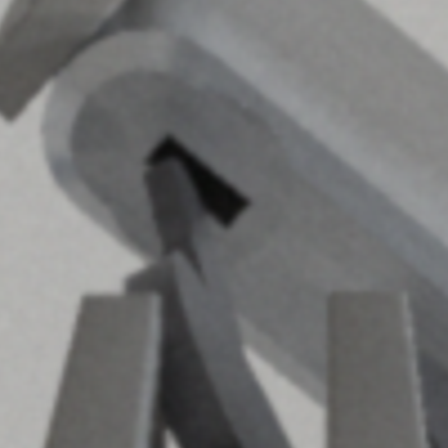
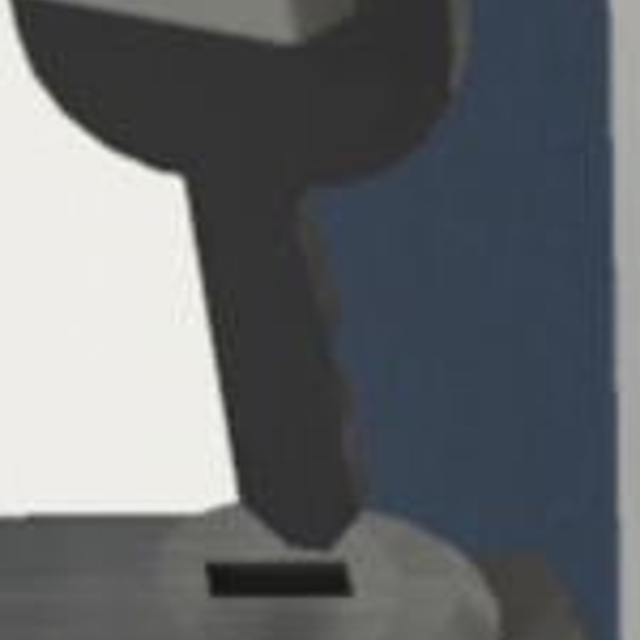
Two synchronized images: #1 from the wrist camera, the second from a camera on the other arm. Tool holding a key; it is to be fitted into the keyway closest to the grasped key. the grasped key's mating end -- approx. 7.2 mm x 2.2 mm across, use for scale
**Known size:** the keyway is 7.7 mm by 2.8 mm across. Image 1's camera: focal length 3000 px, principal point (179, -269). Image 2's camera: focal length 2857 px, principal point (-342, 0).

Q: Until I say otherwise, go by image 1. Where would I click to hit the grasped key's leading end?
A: (172, 182)

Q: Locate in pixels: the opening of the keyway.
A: (197, 181)

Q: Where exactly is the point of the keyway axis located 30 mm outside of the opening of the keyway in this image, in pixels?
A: (170, 343)

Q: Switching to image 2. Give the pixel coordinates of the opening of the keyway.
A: (278, 579)

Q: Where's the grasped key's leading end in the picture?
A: (314, 535)

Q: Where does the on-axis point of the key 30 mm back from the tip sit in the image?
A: (244, 84)

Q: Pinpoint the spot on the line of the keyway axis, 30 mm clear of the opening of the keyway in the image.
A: (322, 116)

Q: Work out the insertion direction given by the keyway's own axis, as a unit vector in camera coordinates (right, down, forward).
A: [0.04, 0.86, 0.51]

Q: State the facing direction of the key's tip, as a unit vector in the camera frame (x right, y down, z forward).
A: [0.23, 0.83, 0.51]

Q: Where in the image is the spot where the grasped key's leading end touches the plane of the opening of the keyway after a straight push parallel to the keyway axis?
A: (310, 574)

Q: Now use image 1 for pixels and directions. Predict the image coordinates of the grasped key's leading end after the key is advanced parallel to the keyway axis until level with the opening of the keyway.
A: (174, 169)

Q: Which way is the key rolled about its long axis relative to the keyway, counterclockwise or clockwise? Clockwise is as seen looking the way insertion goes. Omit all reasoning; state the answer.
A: Clockwise

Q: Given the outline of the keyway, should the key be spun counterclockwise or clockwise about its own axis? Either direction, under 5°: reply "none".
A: Counterclockwise

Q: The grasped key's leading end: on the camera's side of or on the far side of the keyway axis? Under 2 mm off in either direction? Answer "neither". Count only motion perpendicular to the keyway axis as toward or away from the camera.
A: neither

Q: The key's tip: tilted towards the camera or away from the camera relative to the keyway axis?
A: Towards

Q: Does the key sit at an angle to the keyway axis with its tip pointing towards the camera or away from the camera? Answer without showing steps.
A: Towards

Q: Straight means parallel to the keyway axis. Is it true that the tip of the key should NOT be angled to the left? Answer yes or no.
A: yes

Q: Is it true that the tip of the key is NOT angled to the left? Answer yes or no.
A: no
